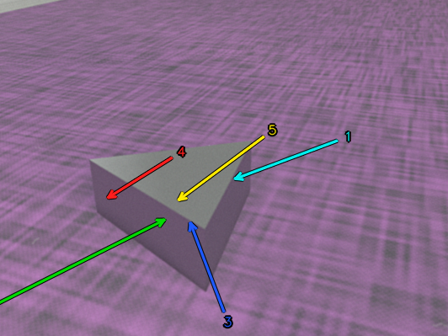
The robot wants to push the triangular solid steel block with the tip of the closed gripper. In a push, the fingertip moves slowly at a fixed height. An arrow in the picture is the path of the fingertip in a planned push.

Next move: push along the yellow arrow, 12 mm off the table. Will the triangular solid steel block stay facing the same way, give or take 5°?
No.
